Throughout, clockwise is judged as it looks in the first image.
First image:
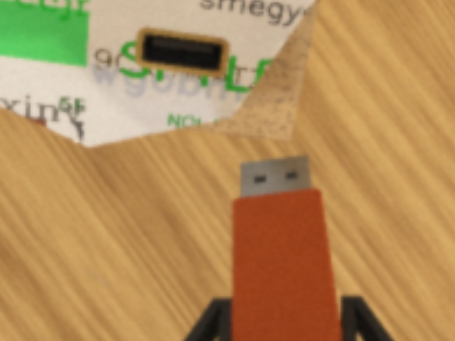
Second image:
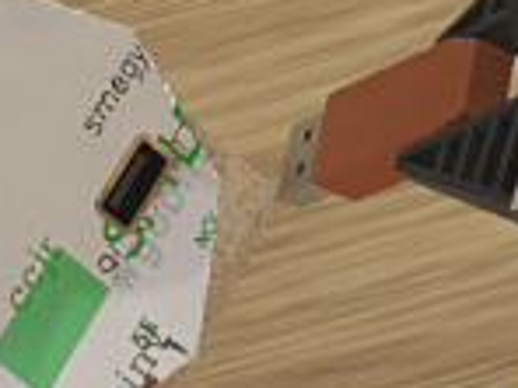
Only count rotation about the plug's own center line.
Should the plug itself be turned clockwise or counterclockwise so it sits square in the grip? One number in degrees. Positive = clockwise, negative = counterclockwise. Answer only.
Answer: +6
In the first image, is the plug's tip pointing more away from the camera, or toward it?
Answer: away
